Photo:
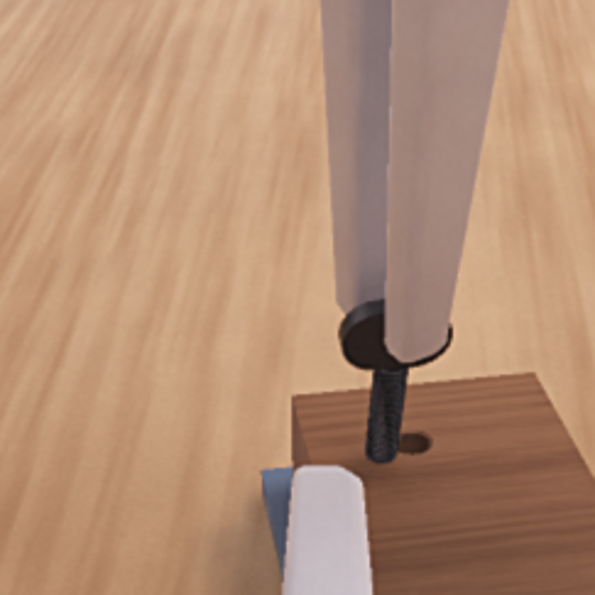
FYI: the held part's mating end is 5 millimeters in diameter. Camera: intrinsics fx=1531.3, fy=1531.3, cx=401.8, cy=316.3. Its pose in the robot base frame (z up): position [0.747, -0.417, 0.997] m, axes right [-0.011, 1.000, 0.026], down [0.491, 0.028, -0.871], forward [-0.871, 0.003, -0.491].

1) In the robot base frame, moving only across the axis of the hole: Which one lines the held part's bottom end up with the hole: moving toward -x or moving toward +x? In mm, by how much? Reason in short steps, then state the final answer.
Move to the right ≈ 4.3 mm, along [0.00, 1.00, 0.00]
Move further from the camera ≈ 3.9 mm, along [-1.00, 0.00, 0.00]
x: 4.3 × 0.0 + 3.9 × -1.0 = -3.9 mm
Final answer: -x, 3.9 mm
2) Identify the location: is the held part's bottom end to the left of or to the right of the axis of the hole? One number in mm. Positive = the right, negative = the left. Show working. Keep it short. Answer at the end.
Bottom at (381, 452), hole at (411, 441)
Gap along the axis ≈ 0.6 mm
Pushed straight in, it lands at (381, 456)
Its miss has a component of 29.8 px to the left
Scale that way ≈ 6.85 px/mm
Offset = 29.8 / 6.85 = 4.4 mm
Final answer: -4.4
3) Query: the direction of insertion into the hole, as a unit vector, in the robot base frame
[0.00, 0.00, -1.00]
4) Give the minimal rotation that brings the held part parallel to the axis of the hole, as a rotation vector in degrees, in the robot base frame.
[4, -13, 0]
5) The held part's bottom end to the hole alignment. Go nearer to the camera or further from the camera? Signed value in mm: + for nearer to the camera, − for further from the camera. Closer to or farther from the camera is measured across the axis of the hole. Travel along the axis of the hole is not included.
-3.9
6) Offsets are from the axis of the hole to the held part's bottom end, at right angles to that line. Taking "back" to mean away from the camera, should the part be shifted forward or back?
back
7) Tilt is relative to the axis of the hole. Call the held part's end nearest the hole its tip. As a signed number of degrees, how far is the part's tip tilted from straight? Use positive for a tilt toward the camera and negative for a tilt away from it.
-13°
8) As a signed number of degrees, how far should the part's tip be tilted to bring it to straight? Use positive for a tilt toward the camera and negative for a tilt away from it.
+13°
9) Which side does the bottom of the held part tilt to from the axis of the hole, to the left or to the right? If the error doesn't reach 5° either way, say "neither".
neither
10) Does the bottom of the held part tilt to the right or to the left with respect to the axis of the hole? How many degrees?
Left, 4°
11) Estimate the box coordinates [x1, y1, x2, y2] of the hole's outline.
[391, 430, 431, 453]
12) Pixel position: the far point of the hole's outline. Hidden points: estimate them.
(411, 430)
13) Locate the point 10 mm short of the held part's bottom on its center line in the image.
(386, 404)
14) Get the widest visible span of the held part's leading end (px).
33 px
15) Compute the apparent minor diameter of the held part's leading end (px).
25 px
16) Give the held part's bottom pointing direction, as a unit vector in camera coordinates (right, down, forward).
[-0.09, 0.73, 0.67]
